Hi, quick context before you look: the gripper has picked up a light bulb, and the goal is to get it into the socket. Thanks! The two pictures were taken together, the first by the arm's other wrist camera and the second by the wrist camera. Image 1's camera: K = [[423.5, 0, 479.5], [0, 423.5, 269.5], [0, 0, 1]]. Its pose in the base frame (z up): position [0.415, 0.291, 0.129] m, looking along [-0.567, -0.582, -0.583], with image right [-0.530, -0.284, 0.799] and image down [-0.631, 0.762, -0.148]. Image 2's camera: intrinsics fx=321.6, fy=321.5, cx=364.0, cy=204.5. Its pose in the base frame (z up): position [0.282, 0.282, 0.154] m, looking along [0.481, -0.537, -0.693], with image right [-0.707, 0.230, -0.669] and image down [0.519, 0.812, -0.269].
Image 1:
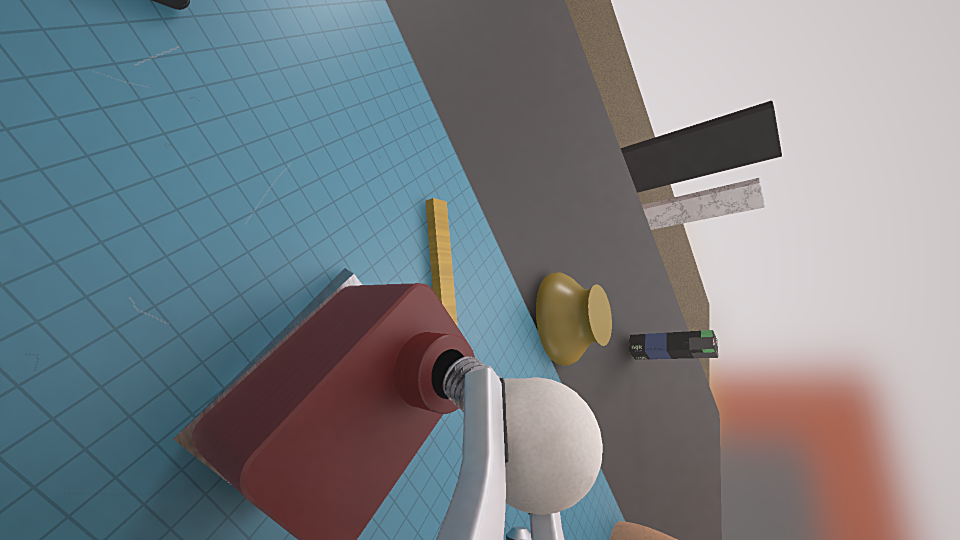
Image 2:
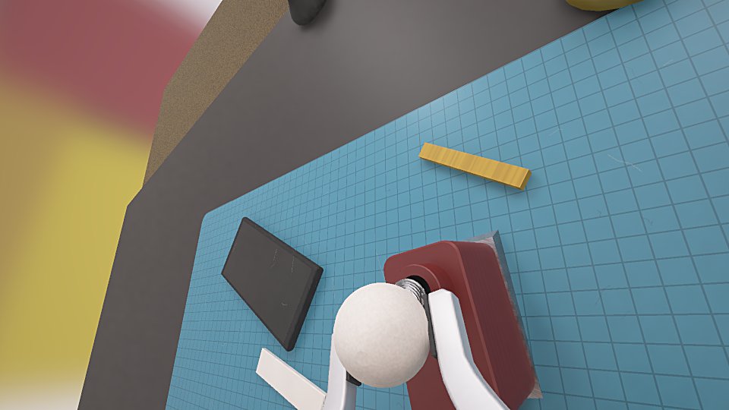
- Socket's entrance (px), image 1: x=450, y=373
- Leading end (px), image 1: x=461, y=376
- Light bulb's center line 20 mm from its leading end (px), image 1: x=514, y=422
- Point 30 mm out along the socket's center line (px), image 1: x=547, y=391
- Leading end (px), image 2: x=409, y=294
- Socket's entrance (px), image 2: x=415, y=293
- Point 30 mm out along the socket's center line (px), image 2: x=358, y=303
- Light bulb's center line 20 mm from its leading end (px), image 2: x=390, y=320
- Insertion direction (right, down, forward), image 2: [0.65, 0.11, 0.75]
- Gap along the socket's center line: 4.1 mm
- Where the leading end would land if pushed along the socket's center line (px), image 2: x=415, y=293
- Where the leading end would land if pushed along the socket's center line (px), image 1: x=450, y=374
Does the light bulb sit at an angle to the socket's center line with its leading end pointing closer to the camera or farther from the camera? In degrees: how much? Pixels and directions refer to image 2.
12.8 degrees farther
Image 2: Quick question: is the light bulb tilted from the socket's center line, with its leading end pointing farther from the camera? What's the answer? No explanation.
Yes
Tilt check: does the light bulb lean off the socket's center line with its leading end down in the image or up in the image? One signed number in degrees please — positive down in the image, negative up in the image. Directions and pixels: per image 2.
-17.6
